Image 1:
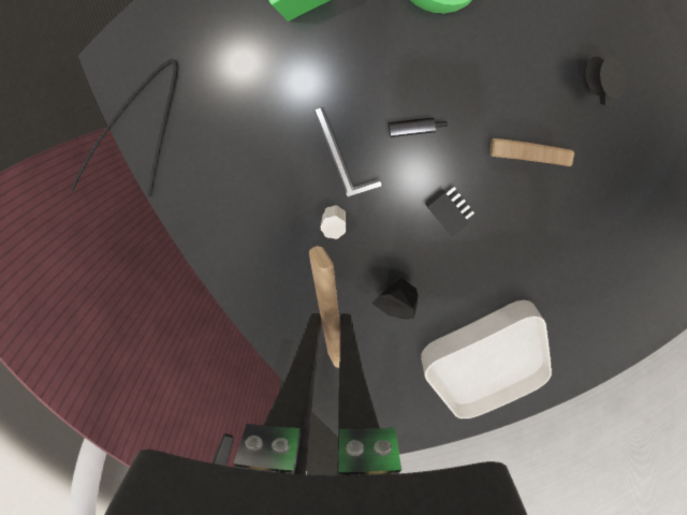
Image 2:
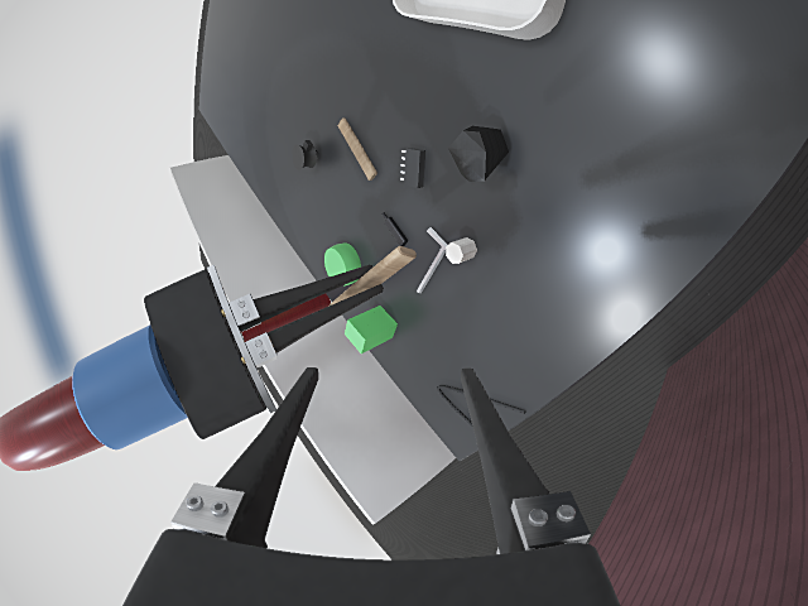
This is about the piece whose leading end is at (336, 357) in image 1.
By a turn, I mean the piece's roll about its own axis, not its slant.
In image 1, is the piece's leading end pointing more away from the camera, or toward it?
Away
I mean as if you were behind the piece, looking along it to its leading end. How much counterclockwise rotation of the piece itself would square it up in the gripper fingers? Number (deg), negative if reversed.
-24
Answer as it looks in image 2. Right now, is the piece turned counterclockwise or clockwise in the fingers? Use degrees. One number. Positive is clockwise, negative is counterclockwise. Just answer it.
+24
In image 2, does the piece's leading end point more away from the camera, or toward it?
Toward
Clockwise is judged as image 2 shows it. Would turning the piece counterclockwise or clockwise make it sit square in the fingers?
Counterclockwise
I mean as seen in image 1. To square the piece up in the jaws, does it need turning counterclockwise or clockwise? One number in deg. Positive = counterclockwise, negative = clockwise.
-24
